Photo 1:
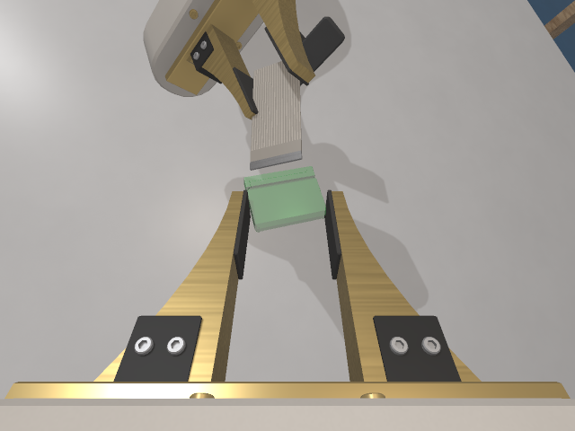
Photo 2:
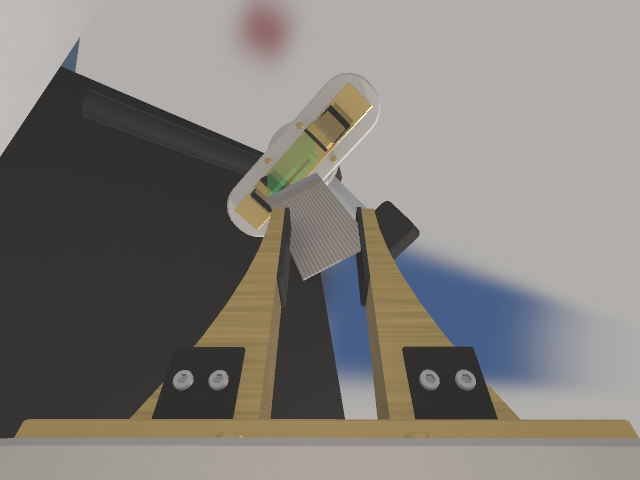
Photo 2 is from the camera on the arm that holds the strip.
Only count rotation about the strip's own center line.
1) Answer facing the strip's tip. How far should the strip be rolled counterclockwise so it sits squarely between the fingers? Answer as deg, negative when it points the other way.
20

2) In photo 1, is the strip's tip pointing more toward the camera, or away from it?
toward

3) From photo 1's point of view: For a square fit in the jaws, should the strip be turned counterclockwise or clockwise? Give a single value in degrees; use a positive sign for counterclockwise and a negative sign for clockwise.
20
